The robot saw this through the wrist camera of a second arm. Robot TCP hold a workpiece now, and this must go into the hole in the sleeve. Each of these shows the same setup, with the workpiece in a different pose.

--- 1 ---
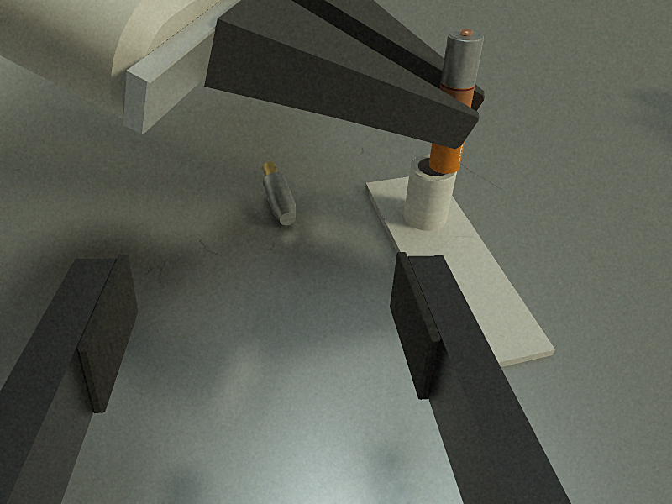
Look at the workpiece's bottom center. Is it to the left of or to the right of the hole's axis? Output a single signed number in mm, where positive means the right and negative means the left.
3.4
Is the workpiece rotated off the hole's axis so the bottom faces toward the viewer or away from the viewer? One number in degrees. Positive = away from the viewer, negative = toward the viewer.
-6
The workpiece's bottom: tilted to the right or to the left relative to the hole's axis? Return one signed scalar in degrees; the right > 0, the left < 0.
1
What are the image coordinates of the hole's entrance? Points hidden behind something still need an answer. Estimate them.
[433, 166]

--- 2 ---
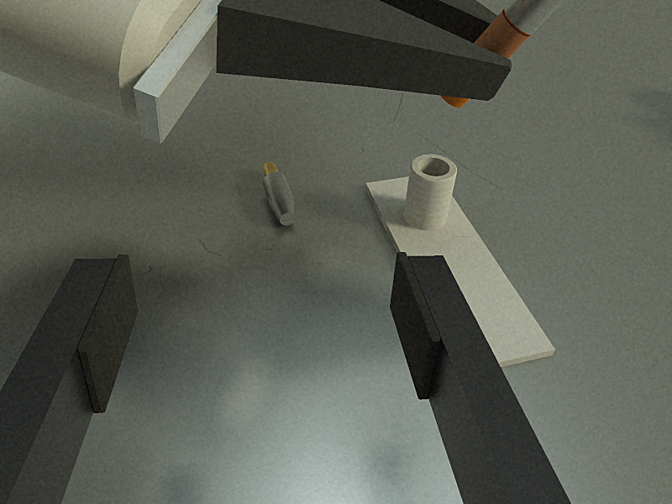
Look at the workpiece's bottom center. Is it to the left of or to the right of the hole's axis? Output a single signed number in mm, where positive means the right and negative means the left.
1.0
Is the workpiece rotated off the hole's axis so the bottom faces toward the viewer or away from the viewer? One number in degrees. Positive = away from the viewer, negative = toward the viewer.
3
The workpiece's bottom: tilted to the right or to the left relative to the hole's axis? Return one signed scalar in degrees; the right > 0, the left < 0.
-30
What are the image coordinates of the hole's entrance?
[433, 166]

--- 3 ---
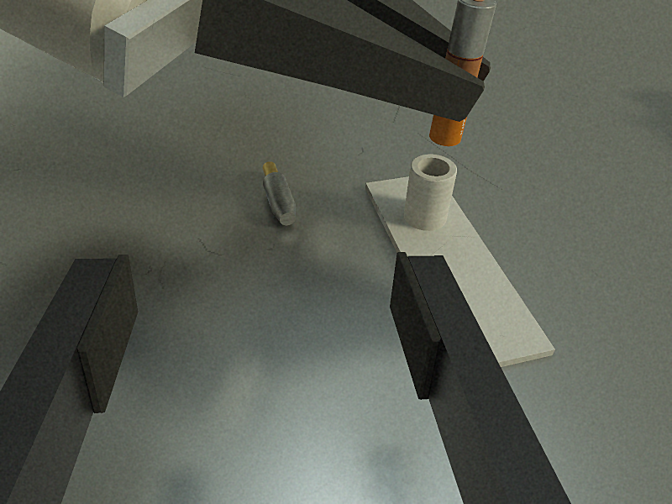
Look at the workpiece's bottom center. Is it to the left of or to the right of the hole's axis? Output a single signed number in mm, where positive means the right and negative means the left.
1.9
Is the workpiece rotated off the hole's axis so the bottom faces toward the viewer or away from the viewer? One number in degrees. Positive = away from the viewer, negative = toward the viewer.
-1
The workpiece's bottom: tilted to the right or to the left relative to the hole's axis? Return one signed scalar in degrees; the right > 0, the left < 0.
-2
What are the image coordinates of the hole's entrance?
[433, 166]

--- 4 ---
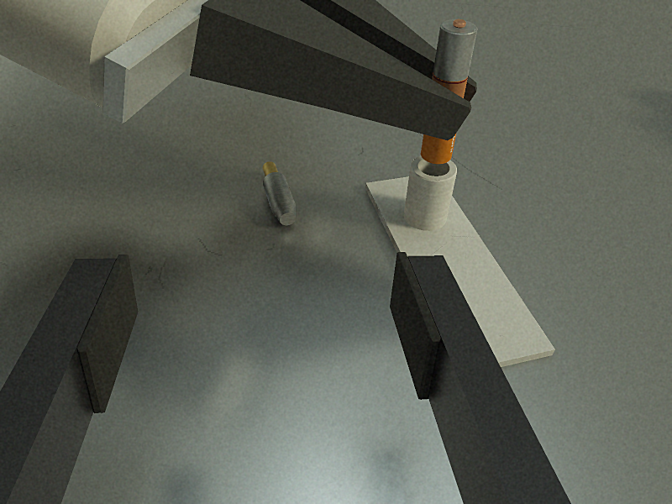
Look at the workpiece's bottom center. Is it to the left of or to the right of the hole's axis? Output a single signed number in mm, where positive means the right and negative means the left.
0.0
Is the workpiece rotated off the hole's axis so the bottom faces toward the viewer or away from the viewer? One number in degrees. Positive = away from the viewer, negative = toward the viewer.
0
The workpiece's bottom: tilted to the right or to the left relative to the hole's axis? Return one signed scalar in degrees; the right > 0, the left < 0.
0
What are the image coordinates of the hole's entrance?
[433, 166]

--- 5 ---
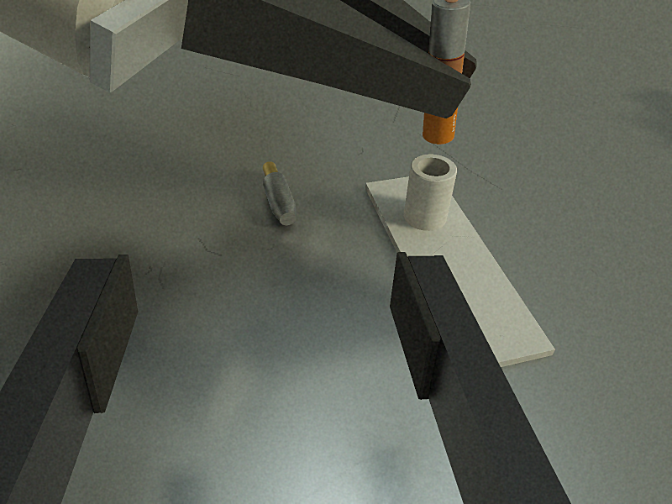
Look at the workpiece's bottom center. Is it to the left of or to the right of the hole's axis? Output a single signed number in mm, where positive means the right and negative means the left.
-0.3
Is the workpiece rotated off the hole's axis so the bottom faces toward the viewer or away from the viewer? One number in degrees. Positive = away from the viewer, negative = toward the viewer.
3
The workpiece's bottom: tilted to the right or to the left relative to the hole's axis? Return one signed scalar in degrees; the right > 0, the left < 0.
4
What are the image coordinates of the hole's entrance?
[433, 166]
